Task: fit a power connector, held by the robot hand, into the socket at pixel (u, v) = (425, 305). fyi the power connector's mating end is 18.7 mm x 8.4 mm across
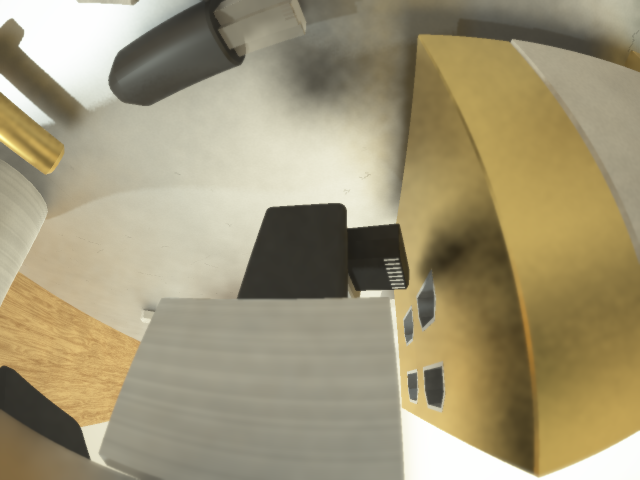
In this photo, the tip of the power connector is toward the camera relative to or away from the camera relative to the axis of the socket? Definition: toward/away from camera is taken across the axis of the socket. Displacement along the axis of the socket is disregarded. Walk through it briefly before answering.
Tip at [404, 261], socket at [425, 305]
Gap along the axis ≈ 3.8 mm
Pushed straight in, it lands at [418, 260]
Its miss has a component of 4.0 px away from the camera
Scale that way ≈ 0.83 px/mm
Offset = 4.0 / 0.83 = 4.8 mm
Final answer: away

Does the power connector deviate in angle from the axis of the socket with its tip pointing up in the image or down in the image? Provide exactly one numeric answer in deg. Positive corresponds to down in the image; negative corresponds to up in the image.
2

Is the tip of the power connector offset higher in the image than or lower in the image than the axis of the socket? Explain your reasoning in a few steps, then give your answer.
Tip at [404, 261], socket at [425, 305]
Gap along the axis ≈ 3.8 mm
Pushed straight in, it lands at [418, 260]
Its miss has a component of 45.7 px up in the image
Scale that way ≈ 4.01 px/mm
Offset = 45.7 / 4.01 = 11.4 mm
Final answer: higher

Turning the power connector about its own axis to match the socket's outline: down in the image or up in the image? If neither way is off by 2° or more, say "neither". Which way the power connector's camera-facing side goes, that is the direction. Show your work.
Across its tip, its midline runs from [403, 273] to [405, 249]
Matched to the socket, that would run from [404, 276] to [404, 246]
So it's rolled about 19° up in the image
Final answer: down

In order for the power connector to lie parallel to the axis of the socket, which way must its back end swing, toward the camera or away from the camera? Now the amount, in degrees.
toward, 17°

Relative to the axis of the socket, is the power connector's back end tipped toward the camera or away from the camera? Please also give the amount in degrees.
away, 17°

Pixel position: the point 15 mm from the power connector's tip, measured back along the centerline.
[349, 264]

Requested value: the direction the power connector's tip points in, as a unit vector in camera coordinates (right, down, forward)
[0.91, -0.08, -0.40]
